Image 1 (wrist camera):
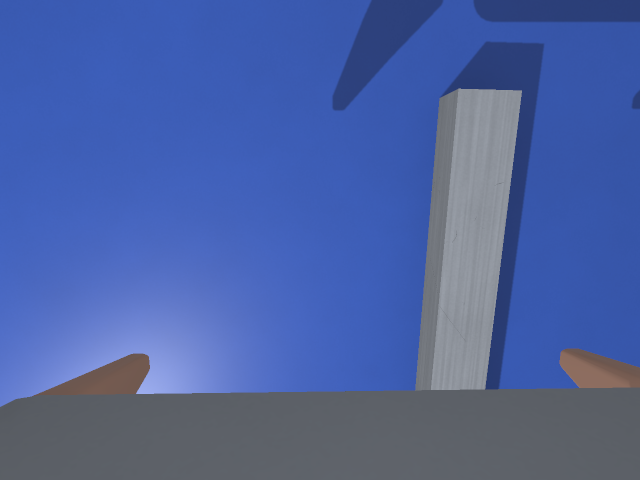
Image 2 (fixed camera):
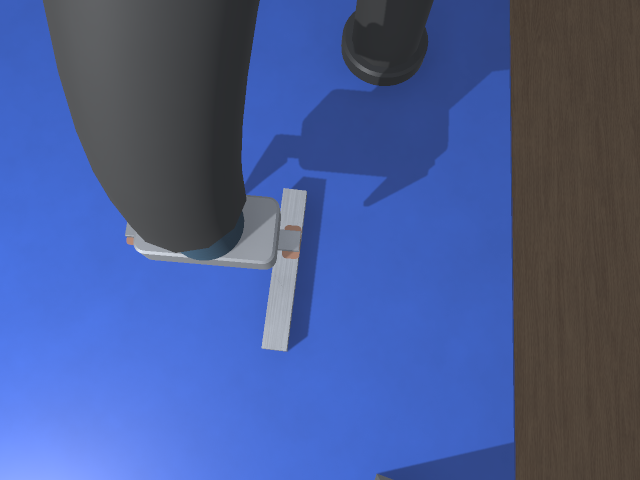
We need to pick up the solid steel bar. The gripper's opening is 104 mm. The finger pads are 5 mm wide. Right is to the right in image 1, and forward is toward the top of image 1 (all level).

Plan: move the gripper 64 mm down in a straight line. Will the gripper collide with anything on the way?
Yes.
